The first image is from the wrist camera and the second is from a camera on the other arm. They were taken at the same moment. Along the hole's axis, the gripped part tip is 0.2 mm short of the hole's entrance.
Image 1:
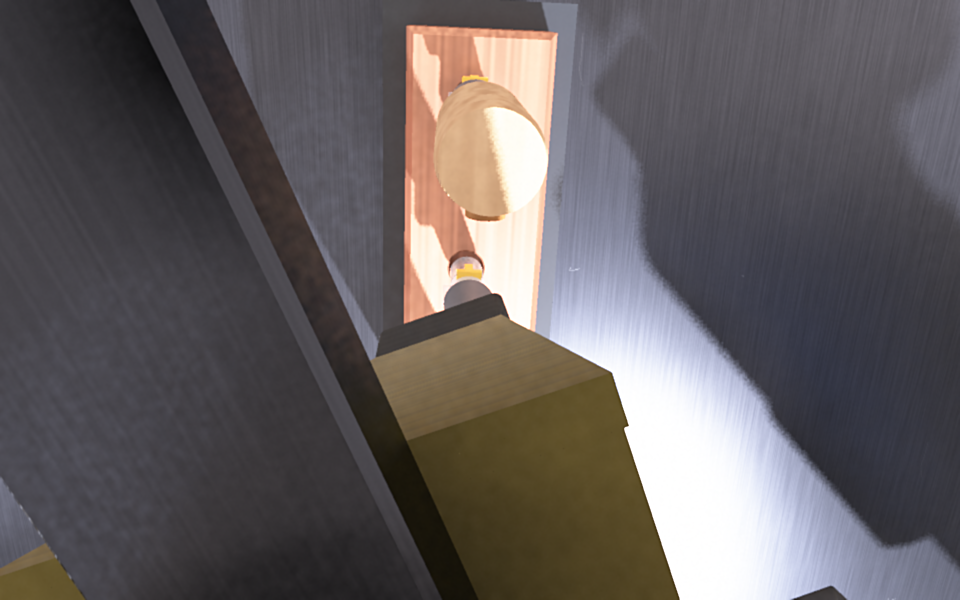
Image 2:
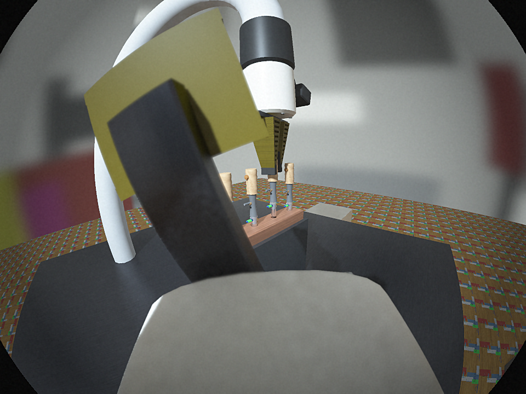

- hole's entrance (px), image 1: (466, 268)
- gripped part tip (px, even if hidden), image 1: (465, 267)
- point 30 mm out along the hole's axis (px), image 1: (470, 321)
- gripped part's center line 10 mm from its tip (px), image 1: (467, 283)
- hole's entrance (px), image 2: (273, 217)
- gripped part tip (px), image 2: (273, 216)
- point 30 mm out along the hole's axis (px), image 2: (273, 195)
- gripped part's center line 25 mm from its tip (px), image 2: (273, 198)
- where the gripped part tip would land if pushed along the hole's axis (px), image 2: (273, 216)
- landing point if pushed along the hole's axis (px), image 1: (465, 267)
